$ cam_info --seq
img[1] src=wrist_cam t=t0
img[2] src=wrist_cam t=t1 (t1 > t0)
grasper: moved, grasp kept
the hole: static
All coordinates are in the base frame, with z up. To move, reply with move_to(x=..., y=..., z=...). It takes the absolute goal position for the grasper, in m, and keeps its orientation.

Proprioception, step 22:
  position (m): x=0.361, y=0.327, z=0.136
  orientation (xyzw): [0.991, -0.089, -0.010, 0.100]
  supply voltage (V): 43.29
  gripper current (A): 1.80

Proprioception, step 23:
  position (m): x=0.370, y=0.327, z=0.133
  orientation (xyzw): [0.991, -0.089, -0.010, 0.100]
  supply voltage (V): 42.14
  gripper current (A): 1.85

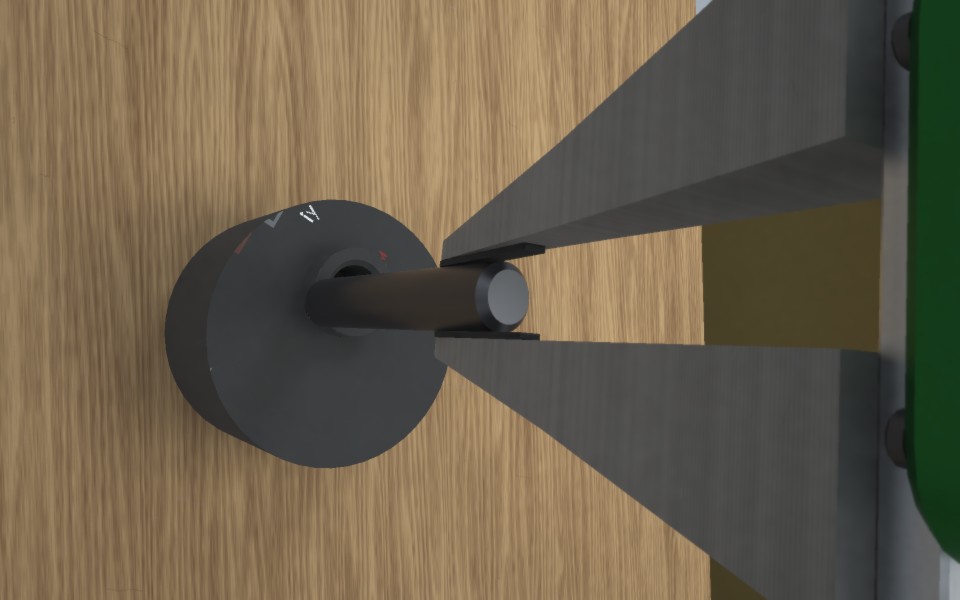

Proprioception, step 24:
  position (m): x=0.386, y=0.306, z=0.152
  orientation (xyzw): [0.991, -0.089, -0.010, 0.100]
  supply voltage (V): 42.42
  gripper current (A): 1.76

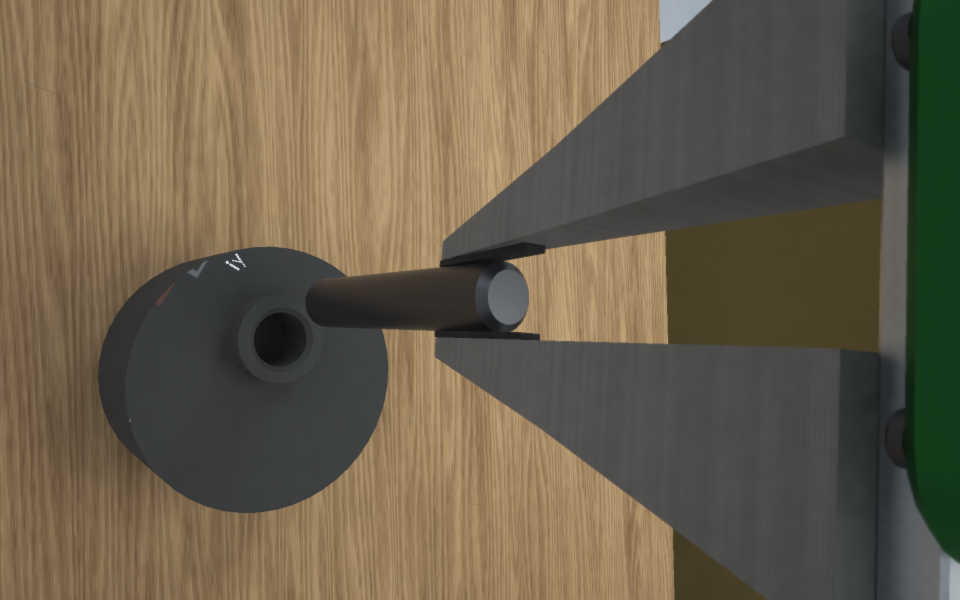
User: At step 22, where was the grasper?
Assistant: x=0.361, y=0.327, z=0.136

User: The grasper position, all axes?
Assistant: x=0.386, y=0.306, z=0.152
